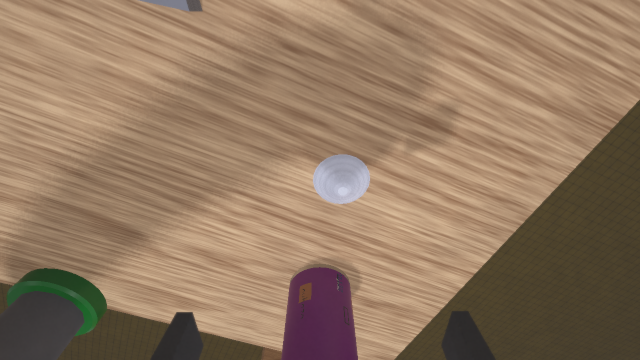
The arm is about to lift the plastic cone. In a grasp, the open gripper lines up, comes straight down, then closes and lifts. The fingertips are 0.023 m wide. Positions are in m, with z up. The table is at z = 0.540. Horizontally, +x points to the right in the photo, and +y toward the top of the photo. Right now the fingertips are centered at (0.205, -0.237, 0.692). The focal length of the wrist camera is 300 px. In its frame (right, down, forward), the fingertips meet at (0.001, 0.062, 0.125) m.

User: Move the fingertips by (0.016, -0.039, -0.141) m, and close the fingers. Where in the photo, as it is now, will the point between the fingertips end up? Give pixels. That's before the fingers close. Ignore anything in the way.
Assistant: (338, 210)

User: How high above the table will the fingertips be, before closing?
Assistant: 0.011 m

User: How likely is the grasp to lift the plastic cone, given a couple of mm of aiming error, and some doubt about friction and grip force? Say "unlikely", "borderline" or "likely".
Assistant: unlikely
